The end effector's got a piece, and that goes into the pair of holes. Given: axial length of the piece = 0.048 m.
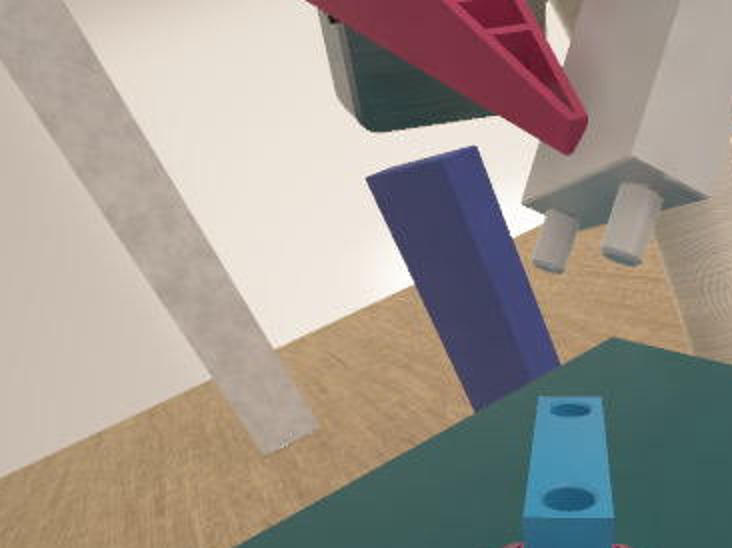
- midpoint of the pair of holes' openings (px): [569, 446]
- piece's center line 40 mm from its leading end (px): [662, 7]
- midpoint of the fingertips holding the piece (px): [661, 120]
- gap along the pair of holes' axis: 22.5 mm
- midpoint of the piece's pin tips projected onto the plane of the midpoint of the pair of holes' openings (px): [576, 400]

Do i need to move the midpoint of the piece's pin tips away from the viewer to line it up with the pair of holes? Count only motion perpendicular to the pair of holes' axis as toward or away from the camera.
no

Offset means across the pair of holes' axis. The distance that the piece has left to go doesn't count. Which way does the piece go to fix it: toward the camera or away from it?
Toward the camera, 19.2 mm.

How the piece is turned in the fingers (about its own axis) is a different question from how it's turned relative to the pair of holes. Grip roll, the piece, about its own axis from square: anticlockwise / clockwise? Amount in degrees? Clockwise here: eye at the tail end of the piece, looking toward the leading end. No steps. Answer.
anticlockwise, 1.1°

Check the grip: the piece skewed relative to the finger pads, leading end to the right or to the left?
left

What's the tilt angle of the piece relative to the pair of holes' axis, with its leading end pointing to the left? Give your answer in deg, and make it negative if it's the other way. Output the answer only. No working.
17.5

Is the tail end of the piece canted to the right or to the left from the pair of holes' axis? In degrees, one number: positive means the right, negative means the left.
17.5

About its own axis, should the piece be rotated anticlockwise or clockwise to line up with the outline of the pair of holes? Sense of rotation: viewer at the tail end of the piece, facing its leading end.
clockwise

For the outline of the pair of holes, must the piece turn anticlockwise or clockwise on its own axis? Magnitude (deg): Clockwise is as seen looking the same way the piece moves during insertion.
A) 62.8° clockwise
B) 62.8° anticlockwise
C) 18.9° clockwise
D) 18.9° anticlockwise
C

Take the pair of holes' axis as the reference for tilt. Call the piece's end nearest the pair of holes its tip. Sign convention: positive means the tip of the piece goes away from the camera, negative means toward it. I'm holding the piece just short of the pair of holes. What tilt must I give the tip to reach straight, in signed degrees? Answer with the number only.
20.5

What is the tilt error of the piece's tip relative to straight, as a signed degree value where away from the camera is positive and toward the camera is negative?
-20.5°
